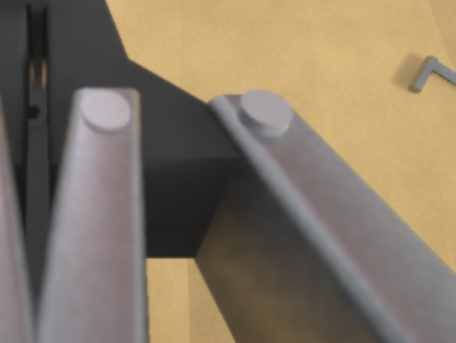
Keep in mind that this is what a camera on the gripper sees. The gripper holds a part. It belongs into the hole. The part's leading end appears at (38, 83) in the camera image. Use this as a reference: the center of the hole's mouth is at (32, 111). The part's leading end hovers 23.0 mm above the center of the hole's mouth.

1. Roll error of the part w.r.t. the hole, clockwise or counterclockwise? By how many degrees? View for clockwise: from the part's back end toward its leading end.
Hard to tell from this view: somewhere between 21.0° clockwise and 10.0° counterclockwise. I'd look again from closer, or from another side.

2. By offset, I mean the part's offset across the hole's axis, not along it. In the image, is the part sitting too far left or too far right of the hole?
Right

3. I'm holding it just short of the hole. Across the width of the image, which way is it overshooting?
To the right.

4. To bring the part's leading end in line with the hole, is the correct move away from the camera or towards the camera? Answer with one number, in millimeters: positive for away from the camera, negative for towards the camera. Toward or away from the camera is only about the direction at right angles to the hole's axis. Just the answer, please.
2

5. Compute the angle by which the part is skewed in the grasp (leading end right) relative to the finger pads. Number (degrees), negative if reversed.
0.0

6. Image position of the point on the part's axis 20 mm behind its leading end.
(37, 38)

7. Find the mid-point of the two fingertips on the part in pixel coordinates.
(37, 20)

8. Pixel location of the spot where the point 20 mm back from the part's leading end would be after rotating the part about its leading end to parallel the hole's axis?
(37, 37)

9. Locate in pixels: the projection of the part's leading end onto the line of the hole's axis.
(30, 75)

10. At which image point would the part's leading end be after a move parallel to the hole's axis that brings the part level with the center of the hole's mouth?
(39, 118)

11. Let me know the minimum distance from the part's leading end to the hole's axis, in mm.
2
